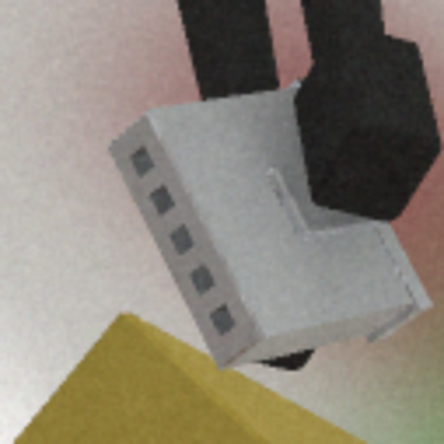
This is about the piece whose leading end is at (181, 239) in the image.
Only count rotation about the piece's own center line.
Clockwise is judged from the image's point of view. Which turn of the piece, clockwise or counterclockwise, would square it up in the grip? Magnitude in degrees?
16° counterclockwise

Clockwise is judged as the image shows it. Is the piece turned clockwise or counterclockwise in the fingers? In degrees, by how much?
16° clockwise
